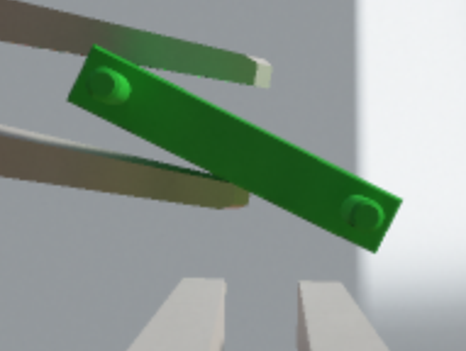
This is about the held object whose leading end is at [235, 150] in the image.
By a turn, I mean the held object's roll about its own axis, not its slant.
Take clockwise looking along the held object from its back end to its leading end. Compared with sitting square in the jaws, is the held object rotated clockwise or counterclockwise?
Counterclockwise

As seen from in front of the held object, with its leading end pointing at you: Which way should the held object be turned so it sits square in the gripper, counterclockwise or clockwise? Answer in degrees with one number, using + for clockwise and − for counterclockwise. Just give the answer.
-16.5
